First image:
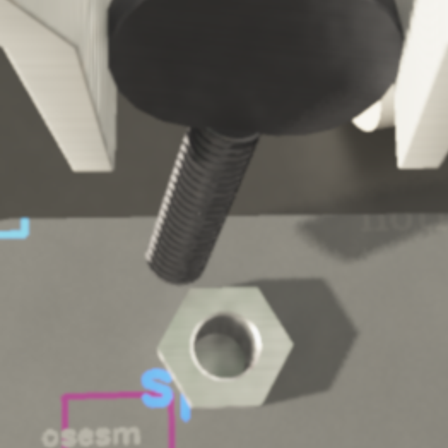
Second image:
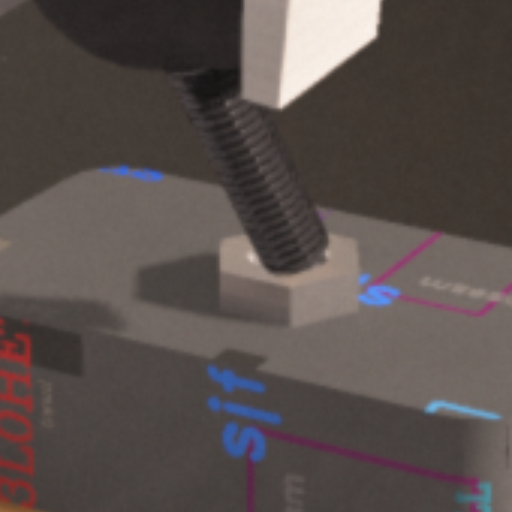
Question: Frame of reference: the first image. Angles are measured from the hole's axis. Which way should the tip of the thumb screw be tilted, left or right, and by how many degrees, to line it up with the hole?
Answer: Right, 11 degrees

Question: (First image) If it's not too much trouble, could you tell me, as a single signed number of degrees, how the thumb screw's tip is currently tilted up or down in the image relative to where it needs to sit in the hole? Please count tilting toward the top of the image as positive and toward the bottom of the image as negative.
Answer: -23°

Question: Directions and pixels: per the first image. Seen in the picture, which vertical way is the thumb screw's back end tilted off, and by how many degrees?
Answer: Up, 23°

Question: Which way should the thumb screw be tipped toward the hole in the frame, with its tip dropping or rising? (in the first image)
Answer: rising

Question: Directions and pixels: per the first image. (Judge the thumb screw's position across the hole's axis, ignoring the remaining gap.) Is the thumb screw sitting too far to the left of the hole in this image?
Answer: Yes

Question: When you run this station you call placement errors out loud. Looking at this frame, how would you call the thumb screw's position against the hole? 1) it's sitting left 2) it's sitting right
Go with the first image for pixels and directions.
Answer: 1

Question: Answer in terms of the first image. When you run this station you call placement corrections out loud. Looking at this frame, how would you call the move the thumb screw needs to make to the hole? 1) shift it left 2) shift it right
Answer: 2

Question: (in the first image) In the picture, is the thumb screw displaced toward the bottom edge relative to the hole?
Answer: No

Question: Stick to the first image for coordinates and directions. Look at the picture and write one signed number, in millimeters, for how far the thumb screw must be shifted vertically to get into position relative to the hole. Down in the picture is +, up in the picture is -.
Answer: +10.1 mm

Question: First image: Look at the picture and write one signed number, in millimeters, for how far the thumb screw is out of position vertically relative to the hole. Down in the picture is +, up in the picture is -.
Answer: -10.1 mm
